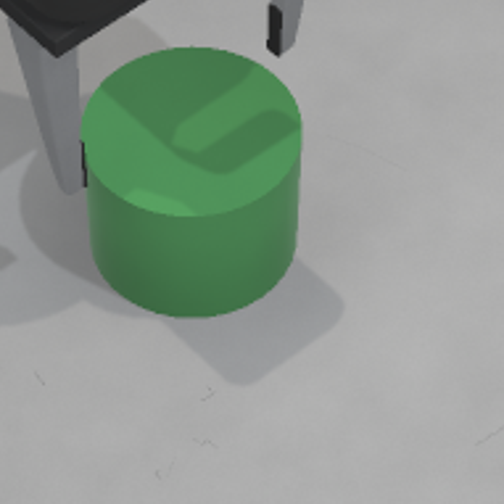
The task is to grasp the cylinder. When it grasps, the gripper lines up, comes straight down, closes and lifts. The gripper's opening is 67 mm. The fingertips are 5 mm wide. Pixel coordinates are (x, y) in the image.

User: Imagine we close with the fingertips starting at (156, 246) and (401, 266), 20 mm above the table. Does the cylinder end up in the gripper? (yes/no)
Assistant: no
